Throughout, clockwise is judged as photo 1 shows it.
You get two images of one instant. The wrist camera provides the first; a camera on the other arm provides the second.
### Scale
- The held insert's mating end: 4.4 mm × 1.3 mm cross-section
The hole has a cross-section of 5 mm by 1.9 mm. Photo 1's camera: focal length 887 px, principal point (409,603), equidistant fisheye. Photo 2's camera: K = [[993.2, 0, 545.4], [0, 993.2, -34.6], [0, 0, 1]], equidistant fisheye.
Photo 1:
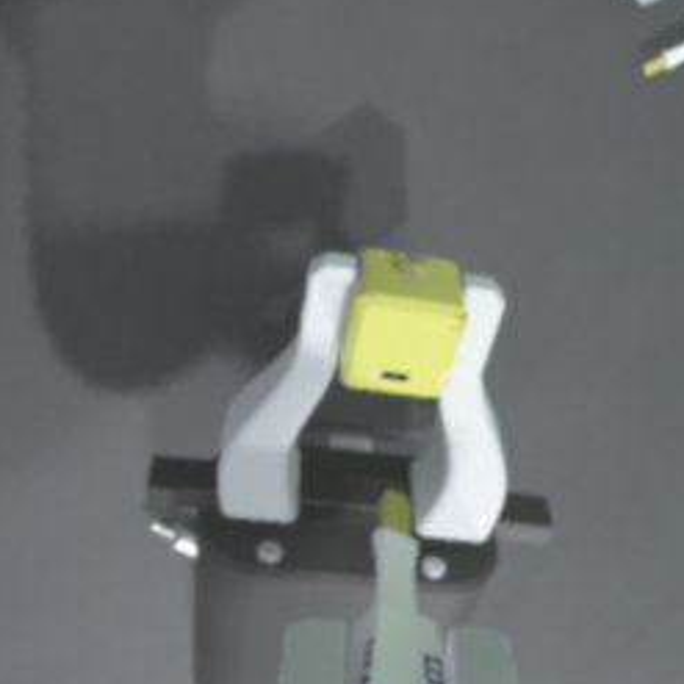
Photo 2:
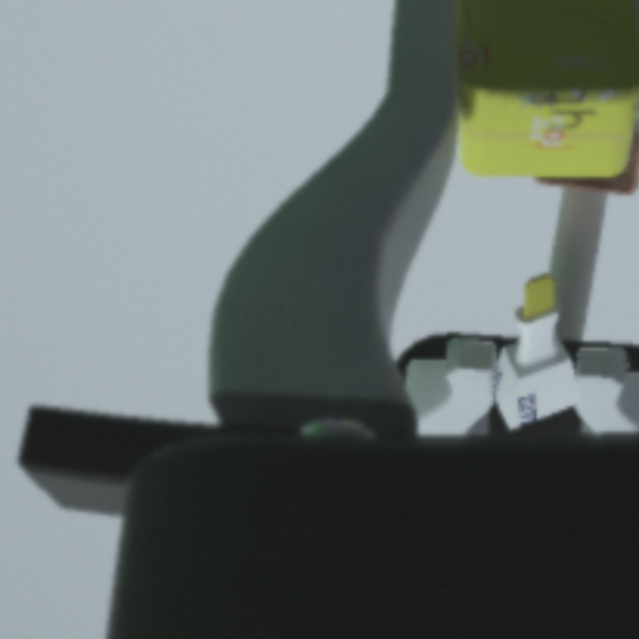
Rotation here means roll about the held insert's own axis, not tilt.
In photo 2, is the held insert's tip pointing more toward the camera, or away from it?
Toward

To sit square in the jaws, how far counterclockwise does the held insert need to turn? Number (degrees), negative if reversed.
27.2

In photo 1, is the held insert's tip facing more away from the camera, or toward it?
Away
